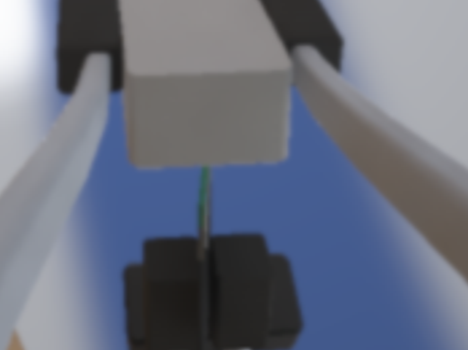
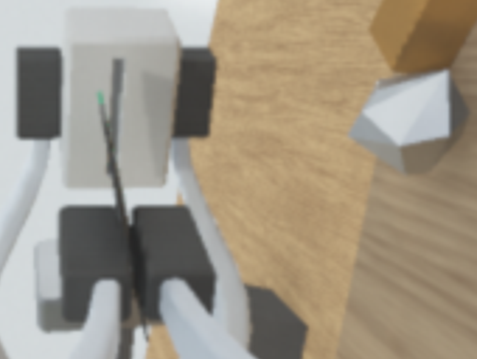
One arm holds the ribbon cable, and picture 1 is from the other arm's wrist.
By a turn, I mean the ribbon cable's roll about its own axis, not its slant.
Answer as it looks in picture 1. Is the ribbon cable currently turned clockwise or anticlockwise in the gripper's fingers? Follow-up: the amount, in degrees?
Clockwise, 13°
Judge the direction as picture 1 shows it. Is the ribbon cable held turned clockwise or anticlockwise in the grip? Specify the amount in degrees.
Clockwise, 13°
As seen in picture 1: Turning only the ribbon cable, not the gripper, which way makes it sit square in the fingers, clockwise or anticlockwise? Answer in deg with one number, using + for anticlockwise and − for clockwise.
13
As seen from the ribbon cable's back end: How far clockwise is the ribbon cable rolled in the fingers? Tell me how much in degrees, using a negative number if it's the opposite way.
-13
